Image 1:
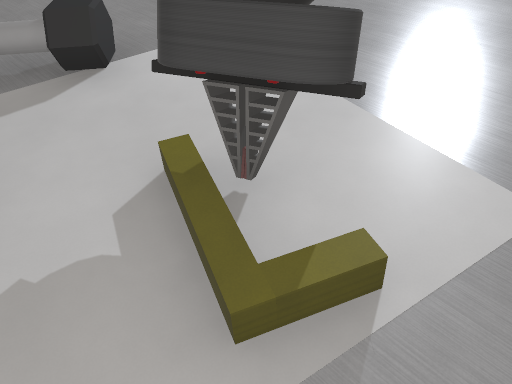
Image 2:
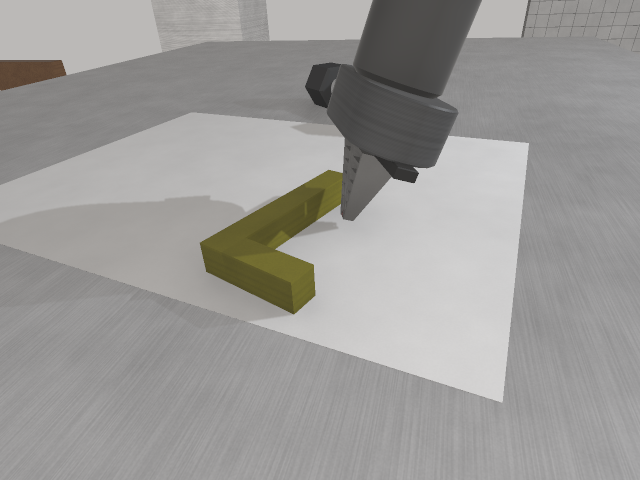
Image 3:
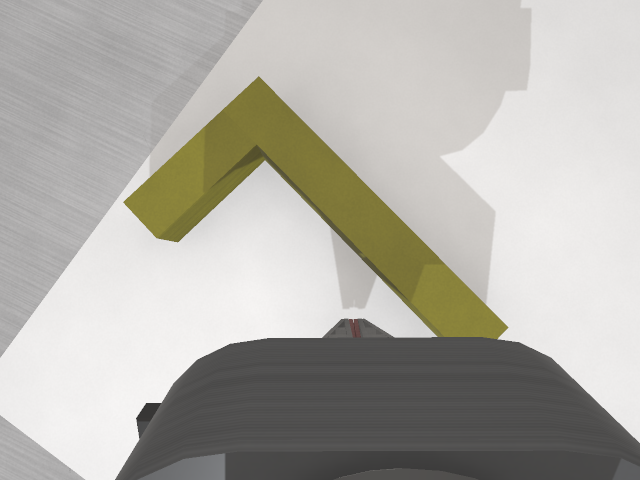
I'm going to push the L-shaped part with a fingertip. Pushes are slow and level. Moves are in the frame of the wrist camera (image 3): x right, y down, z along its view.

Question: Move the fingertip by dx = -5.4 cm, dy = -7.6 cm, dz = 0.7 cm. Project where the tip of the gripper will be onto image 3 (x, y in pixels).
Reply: (204, 117)

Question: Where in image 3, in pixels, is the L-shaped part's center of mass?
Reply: (314, 208)

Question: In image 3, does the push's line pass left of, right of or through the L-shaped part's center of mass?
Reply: Left of it

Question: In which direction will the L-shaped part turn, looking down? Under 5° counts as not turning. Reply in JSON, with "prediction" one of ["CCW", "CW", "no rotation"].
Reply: {"prediction": "CW"}
